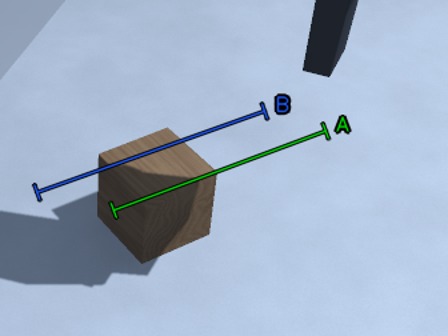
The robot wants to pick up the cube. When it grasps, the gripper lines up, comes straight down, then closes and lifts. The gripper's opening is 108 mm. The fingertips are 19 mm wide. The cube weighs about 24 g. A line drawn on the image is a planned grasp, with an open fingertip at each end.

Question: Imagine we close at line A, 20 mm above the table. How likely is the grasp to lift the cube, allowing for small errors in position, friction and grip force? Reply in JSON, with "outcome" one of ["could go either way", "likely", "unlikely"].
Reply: {"outcome": "likely"}
